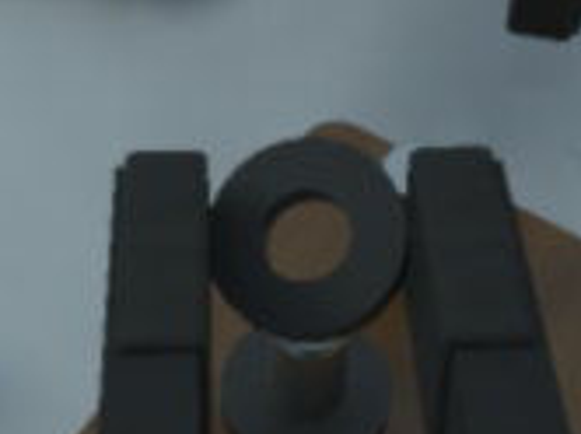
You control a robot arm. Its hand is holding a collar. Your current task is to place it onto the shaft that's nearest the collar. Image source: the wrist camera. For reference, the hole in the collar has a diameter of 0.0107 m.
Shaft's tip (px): [311, 320]
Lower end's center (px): [312, 245]
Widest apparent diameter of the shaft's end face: 68 px
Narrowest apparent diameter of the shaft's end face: 59 px
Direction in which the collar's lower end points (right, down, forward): [0.24, 0.24, 0.94]
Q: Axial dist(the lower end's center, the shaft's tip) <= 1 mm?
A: No
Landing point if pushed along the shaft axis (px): [306, 322]
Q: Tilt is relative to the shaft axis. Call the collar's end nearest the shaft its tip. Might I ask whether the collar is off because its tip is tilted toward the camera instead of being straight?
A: No
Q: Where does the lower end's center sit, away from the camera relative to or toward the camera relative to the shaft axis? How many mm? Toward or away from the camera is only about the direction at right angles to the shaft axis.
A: 0 mm
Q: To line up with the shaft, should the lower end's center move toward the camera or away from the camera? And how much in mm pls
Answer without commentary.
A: 0 mm
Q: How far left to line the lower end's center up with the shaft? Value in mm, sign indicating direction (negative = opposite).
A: -1
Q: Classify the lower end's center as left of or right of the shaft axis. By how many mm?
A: Left, 1 mm
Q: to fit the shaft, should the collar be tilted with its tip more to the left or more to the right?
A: left
